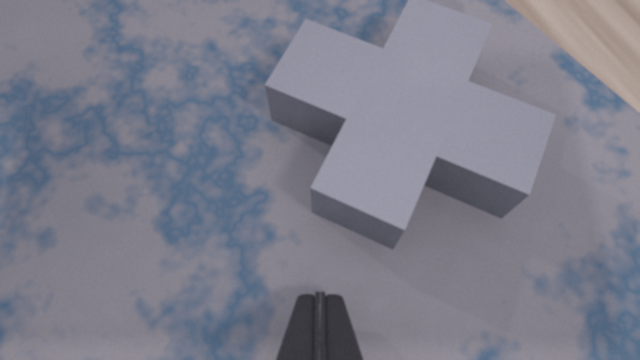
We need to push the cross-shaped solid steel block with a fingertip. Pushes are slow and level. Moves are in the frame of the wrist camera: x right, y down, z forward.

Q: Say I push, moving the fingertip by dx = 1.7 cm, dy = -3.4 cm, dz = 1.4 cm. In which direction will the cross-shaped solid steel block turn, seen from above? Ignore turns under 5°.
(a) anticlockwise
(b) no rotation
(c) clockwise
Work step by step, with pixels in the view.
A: The push goes from (320, 306) to (378, 175).
In the view, it goes mostly up.
The center of mass is at (402, 117). Projected to the push's height, it's at (400, 125).
The push's line passes through the center of mass.
Pushing up, through the center of mass, slides it with almost no turn.
Answer: b
